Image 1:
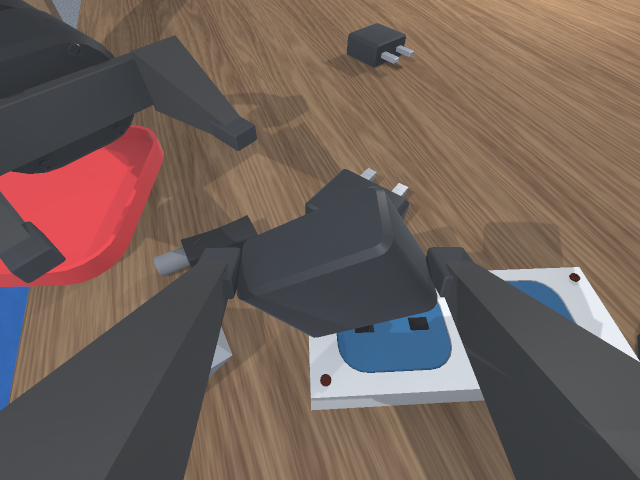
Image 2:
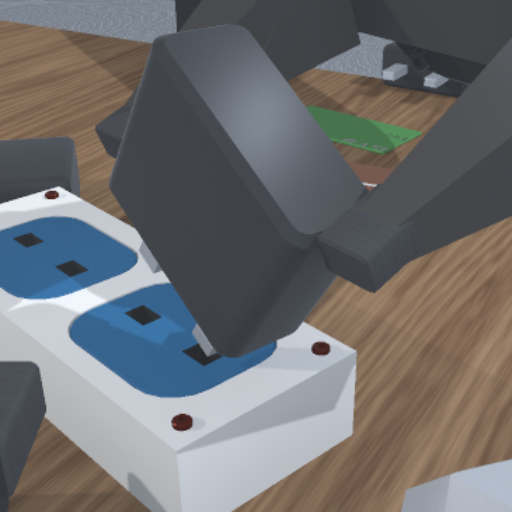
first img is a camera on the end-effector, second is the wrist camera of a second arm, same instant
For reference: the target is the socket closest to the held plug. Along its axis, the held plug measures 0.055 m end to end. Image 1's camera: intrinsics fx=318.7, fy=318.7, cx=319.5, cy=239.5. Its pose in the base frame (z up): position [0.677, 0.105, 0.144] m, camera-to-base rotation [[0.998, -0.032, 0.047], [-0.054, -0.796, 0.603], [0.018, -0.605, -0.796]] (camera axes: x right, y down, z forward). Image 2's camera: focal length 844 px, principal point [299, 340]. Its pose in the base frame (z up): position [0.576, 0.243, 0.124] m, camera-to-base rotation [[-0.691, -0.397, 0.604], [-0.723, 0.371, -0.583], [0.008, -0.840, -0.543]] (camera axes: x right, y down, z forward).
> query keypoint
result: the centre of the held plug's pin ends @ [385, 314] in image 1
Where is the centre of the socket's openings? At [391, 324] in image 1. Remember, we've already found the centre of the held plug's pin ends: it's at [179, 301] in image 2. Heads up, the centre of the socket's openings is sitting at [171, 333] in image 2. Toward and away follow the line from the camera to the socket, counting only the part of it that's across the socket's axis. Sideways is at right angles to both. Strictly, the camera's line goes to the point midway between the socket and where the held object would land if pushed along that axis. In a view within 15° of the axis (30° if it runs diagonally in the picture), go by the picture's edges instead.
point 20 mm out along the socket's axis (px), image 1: [402, 302]
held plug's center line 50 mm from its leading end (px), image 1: [312, 251]
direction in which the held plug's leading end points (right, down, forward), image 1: [0.53, 0.49, 0.69]
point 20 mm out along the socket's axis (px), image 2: [164, 253]
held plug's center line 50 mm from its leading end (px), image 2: [259, 143]
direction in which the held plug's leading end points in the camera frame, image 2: [-0.38, 0.49, 0.79]
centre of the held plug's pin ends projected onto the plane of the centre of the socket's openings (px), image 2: [182, 341]
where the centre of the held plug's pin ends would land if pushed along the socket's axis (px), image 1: [380, 325]
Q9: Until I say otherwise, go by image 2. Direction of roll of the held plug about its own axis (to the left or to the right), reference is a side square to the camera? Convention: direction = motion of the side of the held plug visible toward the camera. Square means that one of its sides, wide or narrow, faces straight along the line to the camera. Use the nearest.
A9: left
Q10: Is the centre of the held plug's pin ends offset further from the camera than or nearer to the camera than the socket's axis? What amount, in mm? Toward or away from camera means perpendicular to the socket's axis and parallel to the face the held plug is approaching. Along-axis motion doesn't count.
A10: nearer, 3 mm
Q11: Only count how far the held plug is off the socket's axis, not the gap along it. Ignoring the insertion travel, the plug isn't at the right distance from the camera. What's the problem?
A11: It's too close to the camera.
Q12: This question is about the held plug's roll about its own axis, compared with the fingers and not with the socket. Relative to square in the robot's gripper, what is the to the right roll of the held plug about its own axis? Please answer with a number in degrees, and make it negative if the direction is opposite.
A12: 0
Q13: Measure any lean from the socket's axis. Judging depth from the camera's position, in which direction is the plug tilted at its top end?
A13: Toward the camera's position
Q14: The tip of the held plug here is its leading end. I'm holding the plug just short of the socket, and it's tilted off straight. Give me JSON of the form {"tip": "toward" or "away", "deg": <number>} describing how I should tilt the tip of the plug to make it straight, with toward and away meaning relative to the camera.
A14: {"tip": "toward", "deg": 28}
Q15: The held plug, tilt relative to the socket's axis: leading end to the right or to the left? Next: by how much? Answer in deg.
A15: left, 18°
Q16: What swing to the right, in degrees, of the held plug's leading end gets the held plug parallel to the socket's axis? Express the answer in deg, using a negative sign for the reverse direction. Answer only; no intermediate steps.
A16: 18
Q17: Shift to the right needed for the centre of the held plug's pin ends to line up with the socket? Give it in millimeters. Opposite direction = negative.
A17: -2
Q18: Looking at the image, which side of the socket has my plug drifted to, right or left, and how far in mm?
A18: Right, 2 mm
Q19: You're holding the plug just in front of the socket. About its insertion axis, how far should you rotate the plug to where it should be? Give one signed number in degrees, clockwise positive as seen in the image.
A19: -2°
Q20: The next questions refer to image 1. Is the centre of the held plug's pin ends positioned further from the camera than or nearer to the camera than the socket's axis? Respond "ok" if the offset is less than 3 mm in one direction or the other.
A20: ok
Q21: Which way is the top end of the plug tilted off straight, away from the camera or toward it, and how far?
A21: Toward the camera, 19 degrees
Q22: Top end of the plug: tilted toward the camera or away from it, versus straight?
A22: Toward
